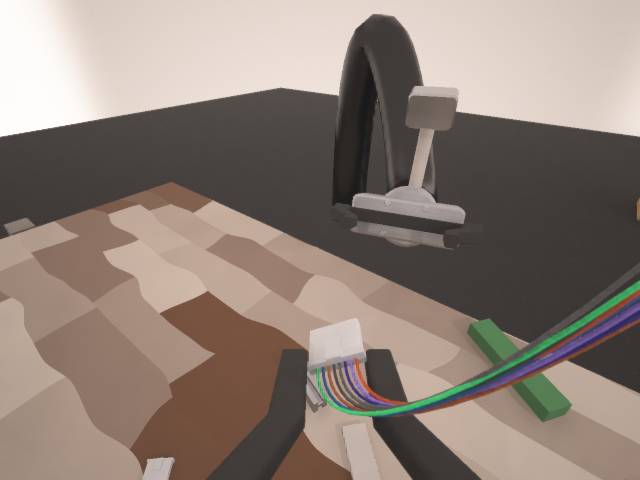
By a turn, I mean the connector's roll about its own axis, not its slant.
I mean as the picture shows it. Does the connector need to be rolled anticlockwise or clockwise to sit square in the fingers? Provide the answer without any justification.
Clockwise
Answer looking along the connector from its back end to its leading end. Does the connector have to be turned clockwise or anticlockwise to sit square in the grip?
Clockwise
